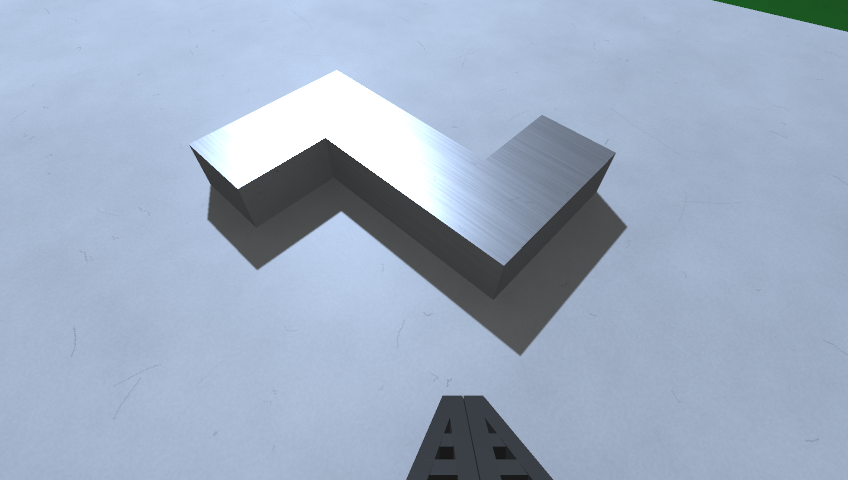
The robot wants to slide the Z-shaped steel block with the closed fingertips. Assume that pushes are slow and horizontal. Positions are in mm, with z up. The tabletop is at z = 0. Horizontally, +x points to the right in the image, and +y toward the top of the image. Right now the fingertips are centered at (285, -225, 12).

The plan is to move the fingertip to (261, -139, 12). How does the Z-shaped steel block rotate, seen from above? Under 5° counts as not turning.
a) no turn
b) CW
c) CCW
a
